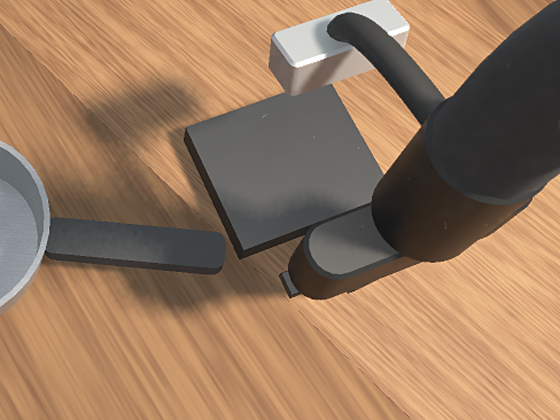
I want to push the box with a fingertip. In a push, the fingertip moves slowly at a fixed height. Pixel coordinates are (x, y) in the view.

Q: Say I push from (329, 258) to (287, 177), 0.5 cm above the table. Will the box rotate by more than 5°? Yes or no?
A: No
